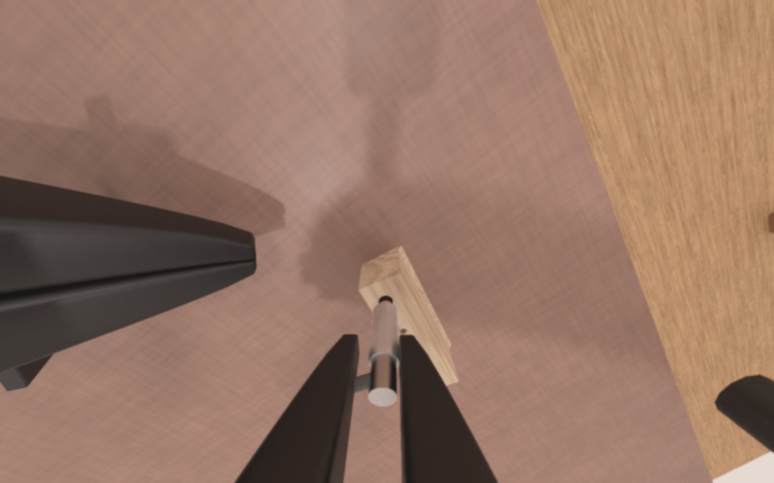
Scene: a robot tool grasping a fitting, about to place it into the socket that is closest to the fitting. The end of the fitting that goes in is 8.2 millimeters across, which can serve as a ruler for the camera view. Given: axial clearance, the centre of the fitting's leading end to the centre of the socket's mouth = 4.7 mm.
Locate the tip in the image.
(385, 305)
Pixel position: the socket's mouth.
(385, 301)
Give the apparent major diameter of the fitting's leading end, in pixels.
13 px
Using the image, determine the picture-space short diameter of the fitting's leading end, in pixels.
10 px
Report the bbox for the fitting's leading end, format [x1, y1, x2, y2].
[379, 300, 392, 310]
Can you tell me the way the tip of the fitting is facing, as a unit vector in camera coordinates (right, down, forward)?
[0.02, -0.43, 0.90]
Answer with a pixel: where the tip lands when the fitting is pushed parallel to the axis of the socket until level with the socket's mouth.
(385, 300)
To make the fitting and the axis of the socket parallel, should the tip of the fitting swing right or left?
Left
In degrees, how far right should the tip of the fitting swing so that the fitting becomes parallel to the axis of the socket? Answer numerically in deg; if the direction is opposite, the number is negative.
-2
